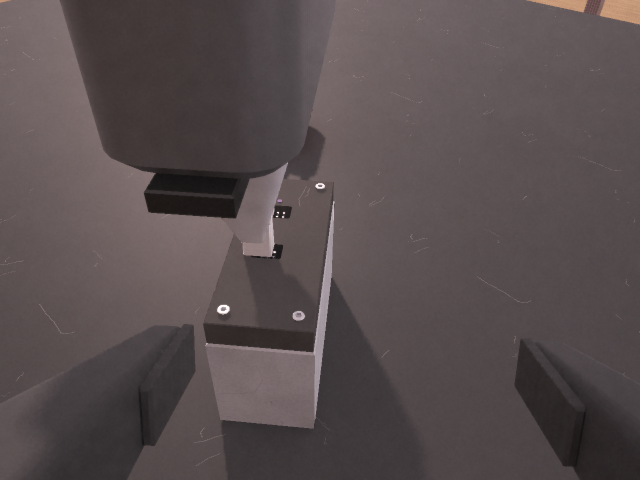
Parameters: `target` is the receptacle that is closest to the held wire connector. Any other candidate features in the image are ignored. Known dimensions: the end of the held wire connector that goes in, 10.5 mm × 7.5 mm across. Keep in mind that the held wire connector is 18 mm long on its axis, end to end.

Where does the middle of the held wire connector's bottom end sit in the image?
[259, 249]
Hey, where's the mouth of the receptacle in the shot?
[267, 250]
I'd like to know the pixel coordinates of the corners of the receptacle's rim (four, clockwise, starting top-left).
[254, 242], [283, 244], [280, 259], [249, 257]
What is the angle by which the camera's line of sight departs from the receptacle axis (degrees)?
48
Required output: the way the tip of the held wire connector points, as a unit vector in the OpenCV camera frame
[0.00, 0.75, 0.66]
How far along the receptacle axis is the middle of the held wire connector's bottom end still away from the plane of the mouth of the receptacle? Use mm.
0.3 mm
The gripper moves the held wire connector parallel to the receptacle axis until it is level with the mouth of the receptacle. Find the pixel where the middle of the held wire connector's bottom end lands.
[259, 250]
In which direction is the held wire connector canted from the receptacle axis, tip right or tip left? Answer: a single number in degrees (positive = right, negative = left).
1
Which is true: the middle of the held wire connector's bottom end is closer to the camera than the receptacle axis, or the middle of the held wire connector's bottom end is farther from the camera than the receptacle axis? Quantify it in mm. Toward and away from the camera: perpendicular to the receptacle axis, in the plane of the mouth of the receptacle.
0.7 mm farther
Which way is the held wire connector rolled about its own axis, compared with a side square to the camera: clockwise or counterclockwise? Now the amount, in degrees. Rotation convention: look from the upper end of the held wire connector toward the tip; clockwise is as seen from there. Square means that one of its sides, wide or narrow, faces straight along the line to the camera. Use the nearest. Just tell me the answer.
14° clockwise
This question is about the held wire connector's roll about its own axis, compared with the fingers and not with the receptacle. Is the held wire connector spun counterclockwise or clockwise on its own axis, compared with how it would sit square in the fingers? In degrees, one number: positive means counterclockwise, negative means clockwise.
0
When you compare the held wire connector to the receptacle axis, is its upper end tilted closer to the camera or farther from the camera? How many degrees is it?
1° closer
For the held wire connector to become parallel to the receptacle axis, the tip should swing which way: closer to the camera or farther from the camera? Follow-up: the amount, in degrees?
1° closer
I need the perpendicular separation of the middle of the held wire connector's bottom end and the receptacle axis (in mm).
3.0
